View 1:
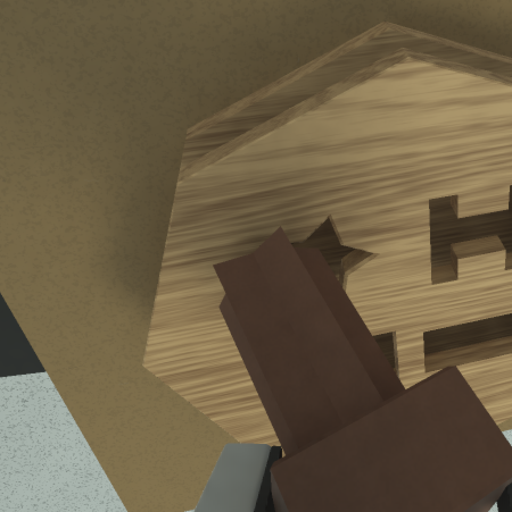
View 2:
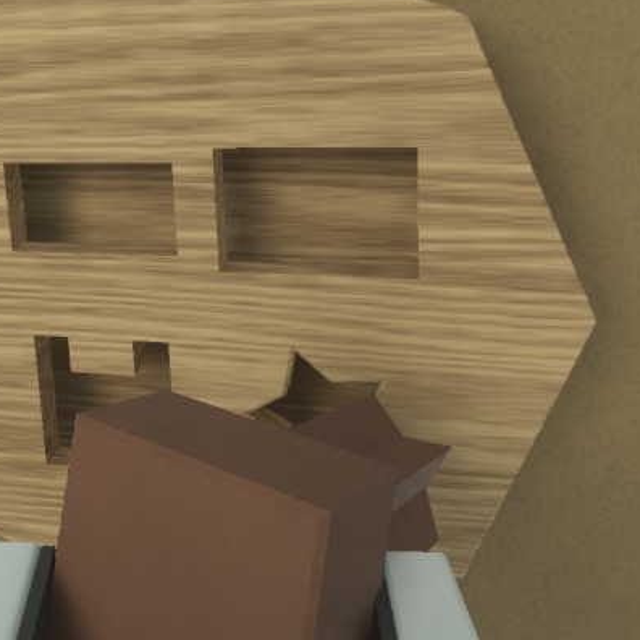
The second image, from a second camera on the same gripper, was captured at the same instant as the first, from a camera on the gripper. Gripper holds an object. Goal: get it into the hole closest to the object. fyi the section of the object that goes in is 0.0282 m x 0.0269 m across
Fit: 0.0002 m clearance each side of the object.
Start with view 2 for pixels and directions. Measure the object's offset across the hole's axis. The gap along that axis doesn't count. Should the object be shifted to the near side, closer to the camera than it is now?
Yes

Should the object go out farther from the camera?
No

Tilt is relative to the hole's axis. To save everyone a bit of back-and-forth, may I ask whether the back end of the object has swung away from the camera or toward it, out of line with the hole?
Toward

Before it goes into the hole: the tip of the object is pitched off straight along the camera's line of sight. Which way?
Away from the lens

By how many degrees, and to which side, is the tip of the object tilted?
21° to the right

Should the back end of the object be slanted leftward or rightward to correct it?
It should be slanted rightward.

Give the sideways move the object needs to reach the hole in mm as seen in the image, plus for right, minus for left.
-14 mm

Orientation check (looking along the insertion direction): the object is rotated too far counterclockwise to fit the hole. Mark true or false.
False
